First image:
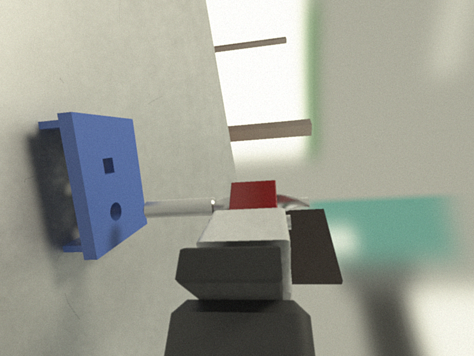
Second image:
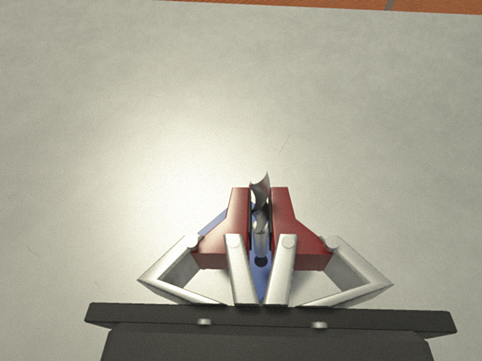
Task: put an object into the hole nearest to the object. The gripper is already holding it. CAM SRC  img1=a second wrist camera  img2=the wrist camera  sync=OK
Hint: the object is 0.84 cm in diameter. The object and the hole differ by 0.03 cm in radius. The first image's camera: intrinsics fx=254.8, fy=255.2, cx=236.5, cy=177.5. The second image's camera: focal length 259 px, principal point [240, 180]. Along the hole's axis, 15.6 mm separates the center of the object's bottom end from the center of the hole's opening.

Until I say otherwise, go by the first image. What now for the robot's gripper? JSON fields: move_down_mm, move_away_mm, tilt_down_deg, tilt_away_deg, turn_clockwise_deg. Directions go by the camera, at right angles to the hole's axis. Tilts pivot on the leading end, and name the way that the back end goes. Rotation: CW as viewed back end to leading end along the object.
{"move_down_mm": 0.2, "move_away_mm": 0.0, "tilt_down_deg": 0, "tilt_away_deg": 0, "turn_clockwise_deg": 0}

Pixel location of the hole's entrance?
[116, 211]

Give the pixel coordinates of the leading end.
[146, 209]

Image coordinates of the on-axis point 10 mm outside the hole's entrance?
[135, 210]

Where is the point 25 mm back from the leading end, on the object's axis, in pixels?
[197, 207]

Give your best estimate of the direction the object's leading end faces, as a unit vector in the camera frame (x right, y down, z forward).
[-0.99, 0.06, 0.14]

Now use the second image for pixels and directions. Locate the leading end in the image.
[260, 251]

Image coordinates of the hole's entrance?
[261, 260]

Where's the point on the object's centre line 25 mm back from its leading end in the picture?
[260, 233]

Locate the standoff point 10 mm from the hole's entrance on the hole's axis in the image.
[261, 254]

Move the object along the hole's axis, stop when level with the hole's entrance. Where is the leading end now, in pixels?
[260, 260]

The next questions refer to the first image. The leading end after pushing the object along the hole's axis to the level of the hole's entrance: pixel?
[116, 211]
